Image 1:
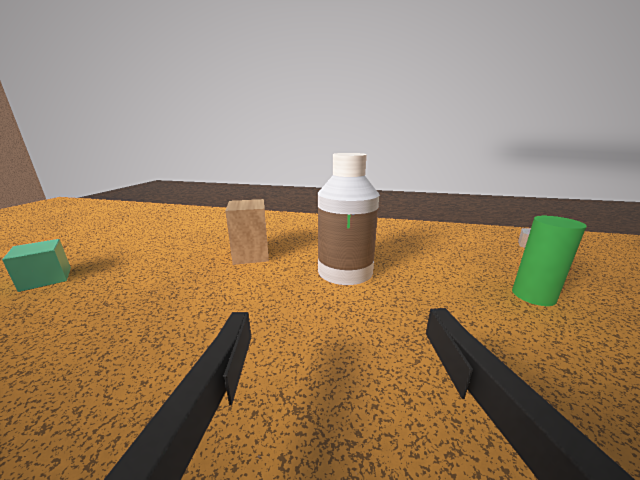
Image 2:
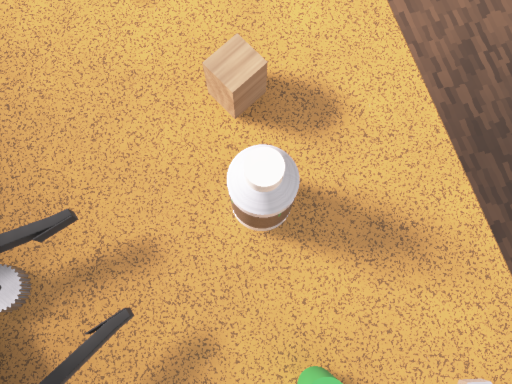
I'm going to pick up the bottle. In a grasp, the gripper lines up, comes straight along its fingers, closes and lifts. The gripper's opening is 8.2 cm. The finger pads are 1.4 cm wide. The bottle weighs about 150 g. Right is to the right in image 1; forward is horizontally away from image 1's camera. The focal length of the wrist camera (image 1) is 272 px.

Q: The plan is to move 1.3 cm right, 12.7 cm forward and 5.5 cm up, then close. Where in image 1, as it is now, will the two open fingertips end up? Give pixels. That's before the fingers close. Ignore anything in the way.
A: (296, 165) and (396, 165)

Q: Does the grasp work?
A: No
